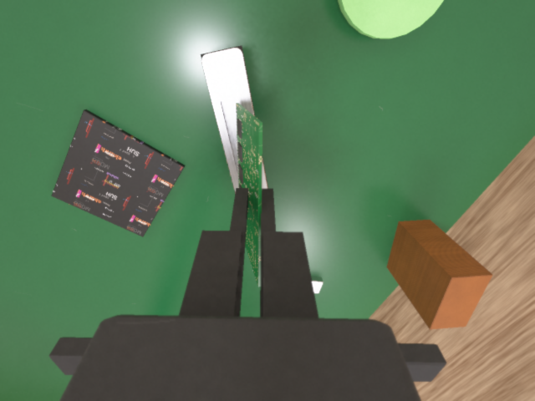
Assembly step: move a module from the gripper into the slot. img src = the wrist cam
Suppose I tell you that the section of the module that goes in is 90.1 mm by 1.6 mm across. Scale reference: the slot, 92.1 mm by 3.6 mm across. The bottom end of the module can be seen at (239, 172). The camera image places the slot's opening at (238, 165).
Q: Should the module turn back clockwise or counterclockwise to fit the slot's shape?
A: counterclockwise
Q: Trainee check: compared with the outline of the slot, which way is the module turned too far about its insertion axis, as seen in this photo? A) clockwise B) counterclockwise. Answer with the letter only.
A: A
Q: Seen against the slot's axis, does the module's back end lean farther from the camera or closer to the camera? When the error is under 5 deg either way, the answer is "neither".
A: neither
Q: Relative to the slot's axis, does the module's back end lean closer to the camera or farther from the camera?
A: closer
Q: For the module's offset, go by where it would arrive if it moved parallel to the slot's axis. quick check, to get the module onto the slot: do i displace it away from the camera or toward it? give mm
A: away from the camera, 1.2 mm
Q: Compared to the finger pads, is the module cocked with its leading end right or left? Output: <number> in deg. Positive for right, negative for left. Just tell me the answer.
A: -14
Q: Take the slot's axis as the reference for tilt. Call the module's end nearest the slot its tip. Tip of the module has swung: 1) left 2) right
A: 1
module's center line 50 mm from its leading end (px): (254, 205)
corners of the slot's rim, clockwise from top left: (220, 102), (225, 100), (252, 216), (248, 217)
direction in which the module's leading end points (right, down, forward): [-0.22, -0.45, 0.86]
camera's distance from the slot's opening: 20.2 cm
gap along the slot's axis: 15.3 mm
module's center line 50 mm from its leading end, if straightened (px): (239, 209)
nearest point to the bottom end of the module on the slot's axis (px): (238, 173)
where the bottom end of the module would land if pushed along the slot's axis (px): (239, 164)
